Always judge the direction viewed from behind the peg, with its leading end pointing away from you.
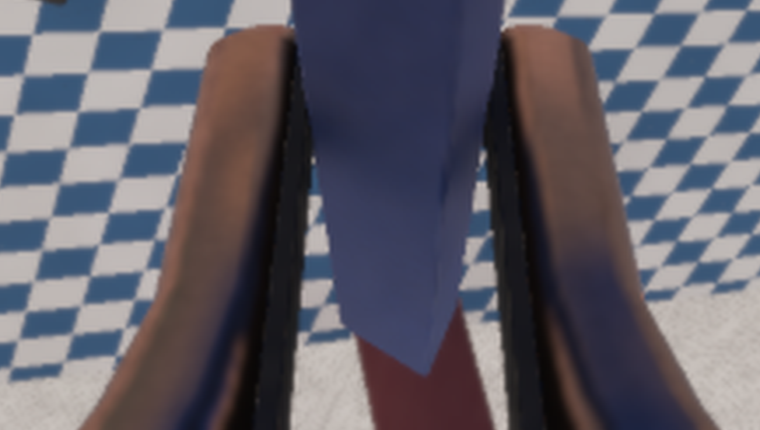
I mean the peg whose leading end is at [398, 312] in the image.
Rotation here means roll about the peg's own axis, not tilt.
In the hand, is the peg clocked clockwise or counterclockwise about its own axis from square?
clockwise

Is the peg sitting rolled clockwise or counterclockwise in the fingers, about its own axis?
clockwise
